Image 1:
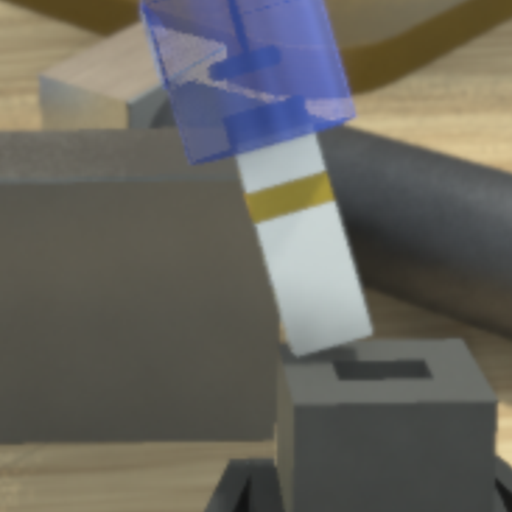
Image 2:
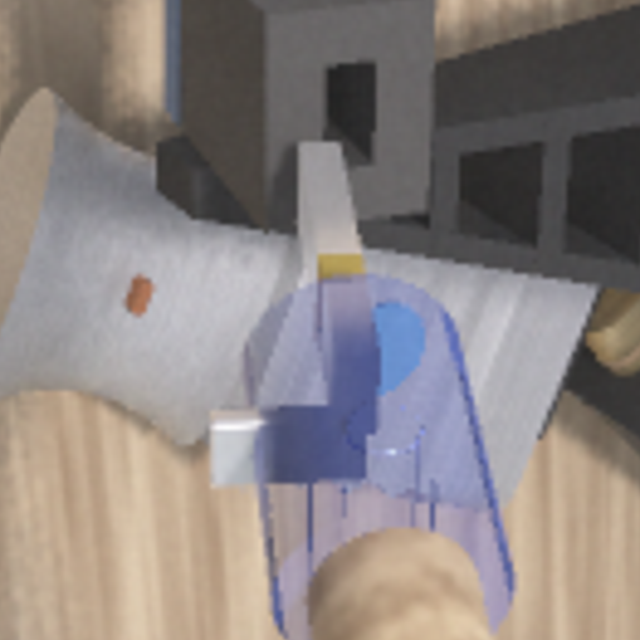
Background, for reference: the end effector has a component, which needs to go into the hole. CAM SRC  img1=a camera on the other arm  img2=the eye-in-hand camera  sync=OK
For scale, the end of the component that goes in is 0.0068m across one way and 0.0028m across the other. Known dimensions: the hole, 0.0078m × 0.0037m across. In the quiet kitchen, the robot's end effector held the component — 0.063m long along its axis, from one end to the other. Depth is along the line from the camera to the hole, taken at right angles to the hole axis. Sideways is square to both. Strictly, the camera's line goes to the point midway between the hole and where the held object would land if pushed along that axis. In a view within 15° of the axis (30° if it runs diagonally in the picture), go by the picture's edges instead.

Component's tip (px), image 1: (331, 343)
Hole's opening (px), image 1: (382, 370)
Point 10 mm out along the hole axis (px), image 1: (384, 255)
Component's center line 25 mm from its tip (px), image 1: (247, 57)
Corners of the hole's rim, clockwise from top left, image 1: (331, 361), (424, 359), (434, 378), (338, 380)
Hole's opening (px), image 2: (349, 116)
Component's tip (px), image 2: (317, 179)
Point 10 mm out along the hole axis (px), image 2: (407, 174)
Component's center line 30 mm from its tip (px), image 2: (377, 509)
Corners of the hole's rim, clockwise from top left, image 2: (325, 66), (377, 59), (373, 164), (322, 171)
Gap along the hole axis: 1.3 mm
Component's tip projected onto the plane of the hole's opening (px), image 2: (310, 171)
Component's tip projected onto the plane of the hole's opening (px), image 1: (331, 357)
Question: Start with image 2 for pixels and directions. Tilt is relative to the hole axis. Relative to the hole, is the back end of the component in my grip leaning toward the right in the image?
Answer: No
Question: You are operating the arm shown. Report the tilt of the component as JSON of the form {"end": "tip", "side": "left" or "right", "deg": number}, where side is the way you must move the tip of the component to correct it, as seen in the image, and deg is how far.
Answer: {"end": "tip", "side": "left", "deg": 20}
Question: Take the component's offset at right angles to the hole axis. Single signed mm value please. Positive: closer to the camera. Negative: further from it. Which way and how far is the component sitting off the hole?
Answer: -1.2
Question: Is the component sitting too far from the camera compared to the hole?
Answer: Yes
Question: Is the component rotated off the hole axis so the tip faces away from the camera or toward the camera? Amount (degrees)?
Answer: Toward, 3 degrees
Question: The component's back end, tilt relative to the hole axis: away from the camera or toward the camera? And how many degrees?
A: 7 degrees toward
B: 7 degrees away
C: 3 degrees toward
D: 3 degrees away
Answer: D
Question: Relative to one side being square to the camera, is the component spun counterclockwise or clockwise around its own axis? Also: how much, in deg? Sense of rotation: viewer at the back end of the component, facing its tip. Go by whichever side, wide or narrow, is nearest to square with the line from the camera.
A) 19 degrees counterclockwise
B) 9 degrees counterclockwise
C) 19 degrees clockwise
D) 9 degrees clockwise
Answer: D
